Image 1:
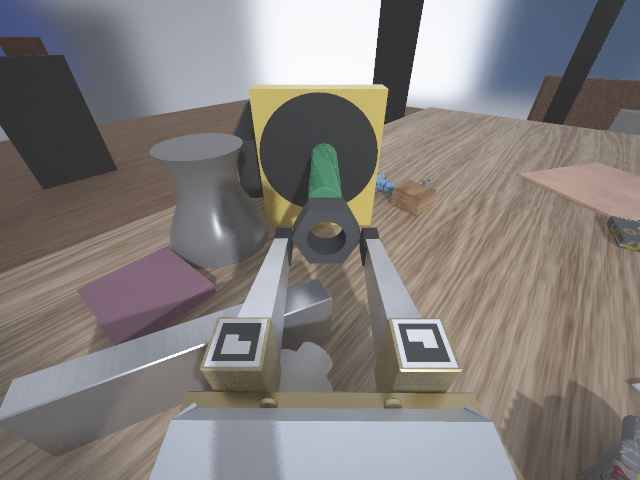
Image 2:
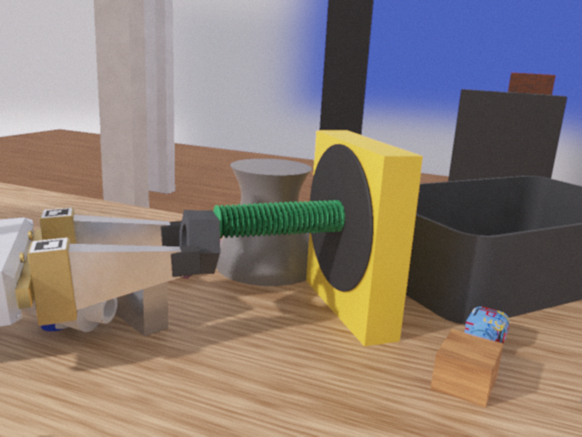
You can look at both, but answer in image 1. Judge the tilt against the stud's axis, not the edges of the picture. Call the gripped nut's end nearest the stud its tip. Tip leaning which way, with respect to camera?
Away from the camera.
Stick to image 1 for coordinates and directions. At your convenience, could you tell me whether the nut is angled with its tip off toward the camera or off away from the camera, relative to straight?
Away
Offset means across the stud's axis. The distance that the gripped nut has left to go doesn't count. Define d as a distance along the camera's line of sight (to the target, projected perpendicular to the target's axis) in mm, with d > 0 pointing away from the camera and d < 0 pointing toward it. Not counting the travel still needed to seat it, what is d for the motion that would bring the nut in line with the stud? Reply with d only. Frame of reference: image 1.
-11.7
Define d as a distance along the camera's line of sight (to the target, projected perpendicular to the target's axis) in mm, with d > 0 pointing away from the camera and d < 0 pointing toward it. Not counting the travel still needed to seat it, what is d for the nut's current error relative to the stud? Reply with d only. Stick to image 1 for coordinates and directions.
11.7
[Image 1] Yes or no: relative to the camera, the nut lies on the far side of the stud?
Yes
